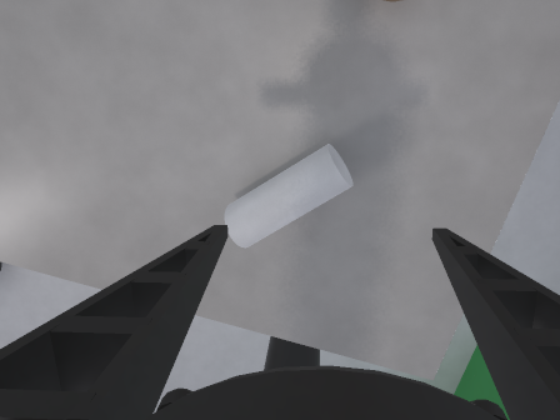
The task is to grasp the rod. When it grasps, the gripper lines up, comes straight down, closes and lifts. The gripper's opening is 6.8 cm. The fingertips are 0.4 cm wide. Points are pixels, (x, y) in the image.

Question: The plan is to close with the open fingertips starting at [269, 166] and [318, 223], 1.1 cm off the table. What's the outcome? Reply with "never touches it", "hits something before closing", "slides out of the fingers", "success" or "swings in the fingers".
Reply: success
